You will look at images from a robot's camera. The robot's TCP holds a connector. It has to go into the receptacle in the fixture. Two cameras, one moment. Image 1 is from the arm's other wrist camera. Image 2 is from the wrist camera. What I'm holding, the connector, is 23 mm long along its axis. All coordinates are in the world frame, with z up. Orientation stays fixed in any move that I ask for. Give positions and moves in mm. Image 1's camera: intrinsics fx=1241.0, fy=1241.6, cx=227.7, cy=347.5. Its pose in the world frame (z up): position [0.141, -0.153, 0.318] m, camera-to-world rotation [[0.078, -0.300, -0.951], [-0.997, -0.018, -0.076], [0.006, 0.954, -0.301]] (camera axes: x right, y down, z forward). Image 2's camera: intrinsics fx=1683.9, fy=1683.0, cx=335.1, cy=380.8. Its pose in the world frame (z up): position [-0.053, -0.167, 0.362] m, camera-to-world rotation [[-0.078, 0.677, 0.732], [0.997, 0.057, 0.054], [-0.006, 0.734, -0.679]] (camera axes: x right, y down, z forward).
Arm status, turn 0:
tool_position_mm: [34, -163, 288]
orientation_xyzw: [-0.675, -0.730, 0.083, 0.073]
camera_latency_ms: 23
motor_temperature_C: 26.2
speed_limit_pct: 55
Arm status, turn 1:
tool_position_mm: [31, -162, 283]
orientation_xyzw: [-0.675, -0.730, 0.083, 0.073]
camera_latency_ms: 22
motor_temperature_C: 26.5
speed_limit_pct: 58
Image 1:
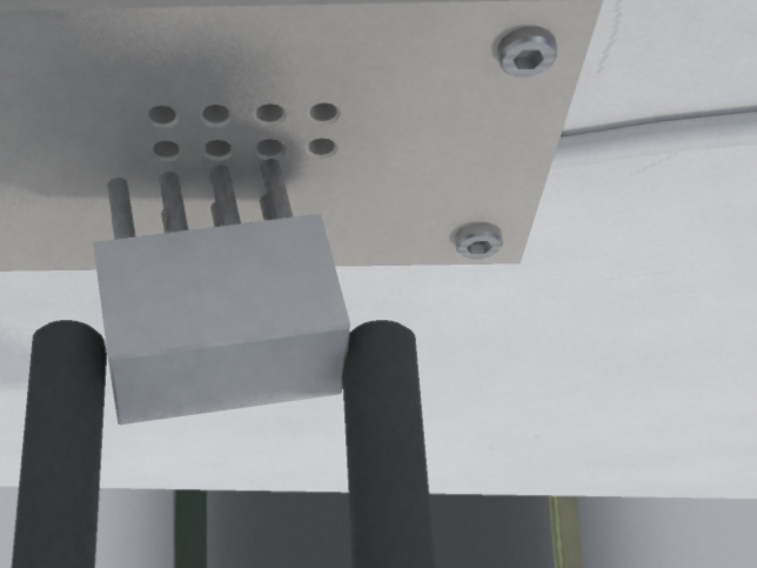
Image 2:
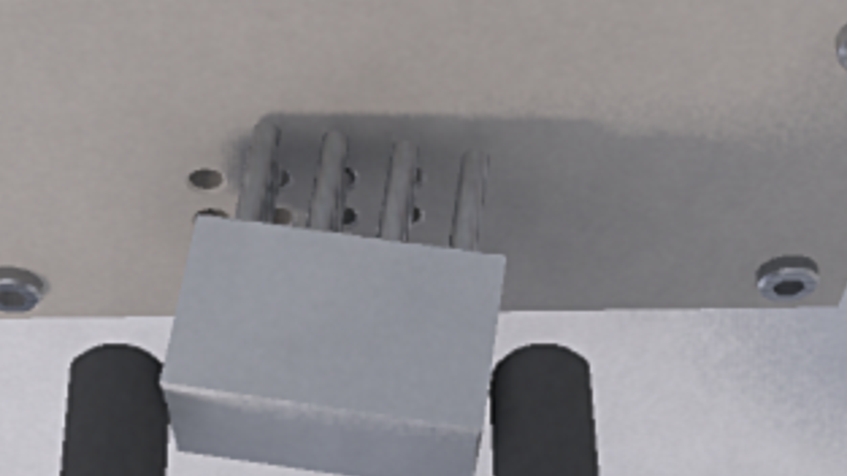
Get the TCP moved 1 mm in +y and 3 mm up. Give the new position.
[31, -161, 286]
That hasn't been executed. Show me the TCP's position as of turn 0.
[34, -163, 288]
